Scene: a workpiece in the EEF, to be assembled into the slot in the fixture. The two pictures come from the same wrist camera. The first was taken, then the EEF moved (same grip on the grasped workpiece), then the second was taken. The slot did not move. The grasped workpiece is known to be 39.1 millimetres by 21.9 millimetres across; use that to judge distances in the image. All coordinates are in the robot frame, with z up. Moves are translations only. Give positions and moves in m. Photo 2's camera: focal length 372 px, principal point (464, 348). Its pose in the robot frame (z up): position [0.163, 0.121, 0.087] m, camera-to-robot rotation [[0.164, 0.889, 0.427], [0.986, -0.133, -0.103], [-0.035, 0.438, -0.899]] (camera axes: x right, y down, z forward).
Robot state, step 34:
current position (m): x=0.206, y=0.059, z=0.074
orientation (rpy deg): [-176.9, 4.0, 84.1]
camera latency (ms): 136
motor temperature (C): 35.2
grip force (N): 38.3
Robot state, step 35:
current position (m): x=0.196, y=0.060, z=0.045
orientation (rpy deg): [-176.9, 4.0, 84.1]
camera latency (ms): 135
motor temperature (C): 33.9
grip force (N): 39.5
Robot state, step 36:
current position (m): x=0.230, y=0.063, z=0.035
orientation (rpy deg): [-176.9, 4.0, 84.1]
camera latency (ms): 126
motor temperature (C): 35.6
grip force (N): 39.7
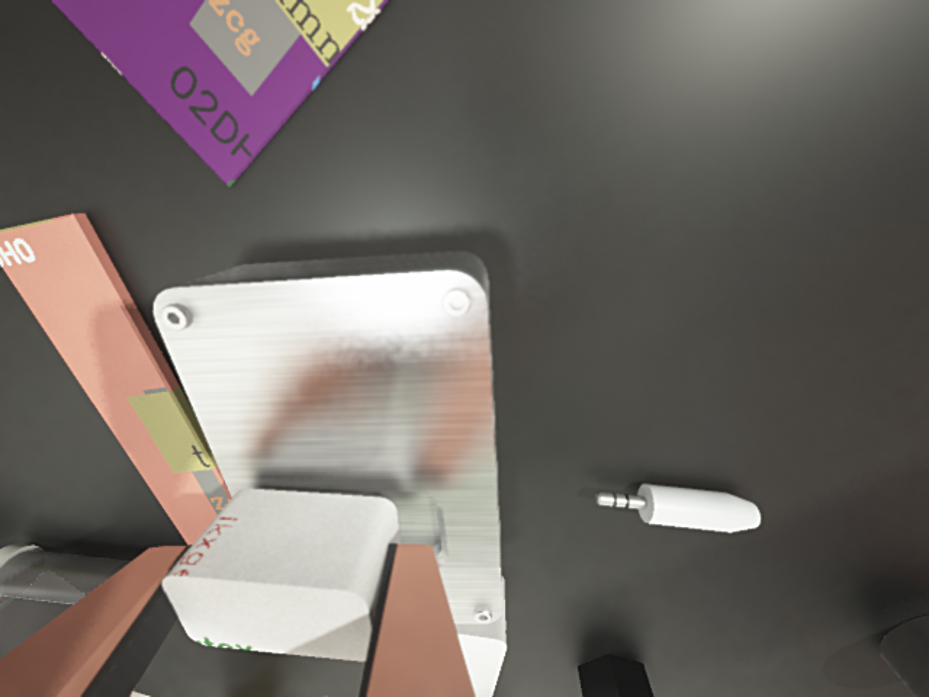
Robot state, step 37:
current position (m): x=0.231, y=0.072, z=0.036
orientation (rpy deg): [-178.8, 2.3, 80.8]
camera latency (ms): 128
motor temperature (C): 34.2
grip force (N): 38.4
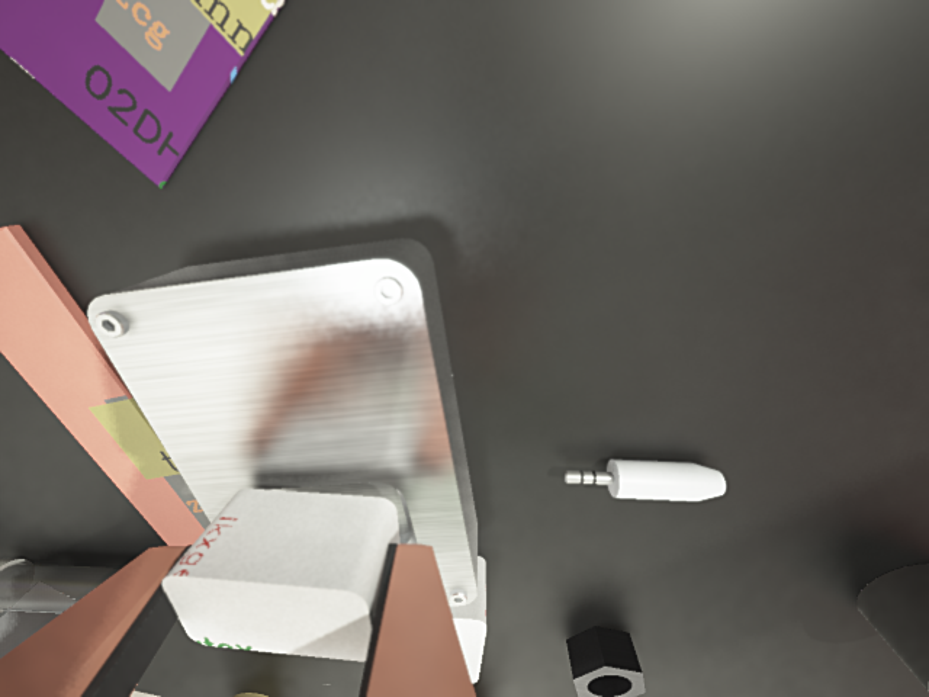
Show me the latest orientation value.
[-178.8, 2.3, 80.8]

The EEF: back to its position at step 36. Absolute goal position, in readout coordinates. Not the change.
x=0.230, y=0.063, z=0.035

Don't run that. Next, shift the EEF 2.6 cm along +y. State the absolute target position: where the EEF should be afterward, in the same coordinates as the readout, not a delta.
x=0.231, y=0.098, z=0.036
